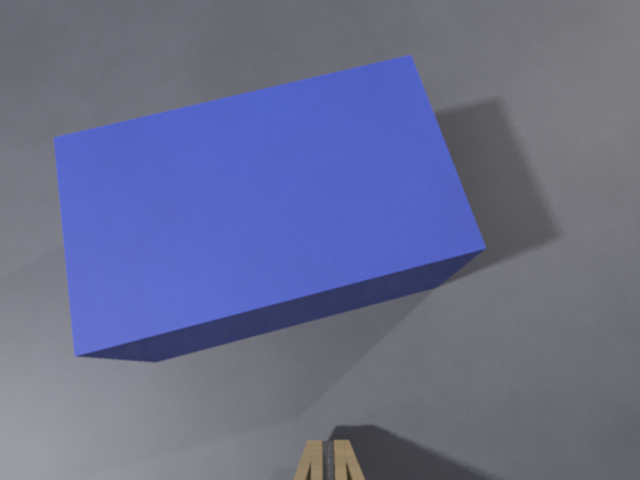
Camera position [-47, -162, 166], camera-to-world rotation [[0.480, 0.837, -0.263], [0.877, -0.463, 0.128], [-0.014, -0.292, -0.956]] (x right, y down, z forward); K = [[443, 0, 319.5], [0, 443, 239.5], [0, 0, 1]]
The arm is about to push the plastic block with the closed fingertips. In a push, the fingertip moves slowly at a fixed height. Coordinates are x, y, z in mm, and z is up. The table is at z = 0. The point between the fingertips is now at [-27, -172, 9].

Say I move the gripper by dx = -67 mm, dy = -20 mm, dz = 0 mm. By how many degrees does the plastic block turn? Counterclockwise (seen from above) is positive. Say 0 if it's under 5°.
-20
